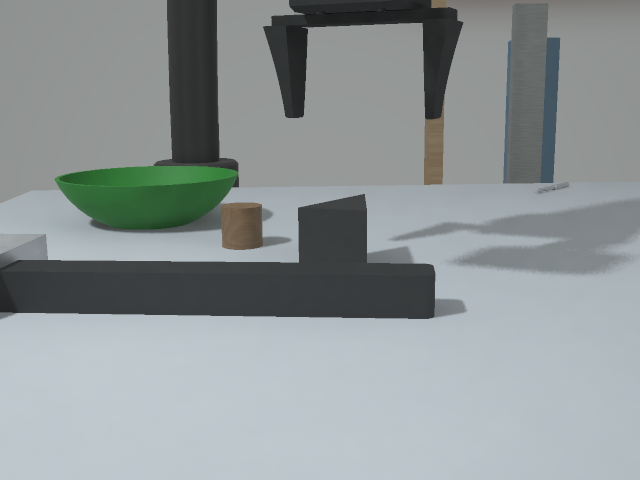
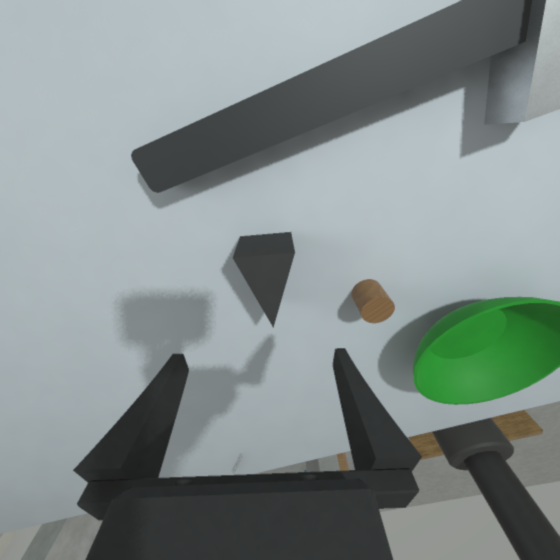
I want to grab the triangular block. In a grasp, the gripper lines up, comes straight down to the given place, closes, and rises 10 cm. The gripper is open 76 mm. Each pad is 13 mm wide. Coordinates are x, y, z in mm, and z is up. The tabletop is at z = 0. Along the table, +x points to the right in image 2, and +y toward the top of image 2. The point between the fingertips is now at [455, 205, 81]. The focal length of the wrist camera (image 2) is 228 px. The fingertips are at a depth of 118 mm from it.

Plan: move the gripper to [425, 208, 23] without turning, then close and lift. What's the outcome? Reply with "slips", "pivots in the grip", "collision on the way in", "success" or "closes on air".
collision on the way in

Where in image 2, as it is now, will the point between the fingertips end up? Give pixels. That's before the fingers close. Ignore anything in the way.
[222, 291]

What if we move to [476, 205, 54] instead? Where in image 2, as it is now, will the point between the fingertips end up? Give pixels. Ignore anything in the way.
[297, 322]

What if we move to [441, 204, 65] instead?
[237, 338]
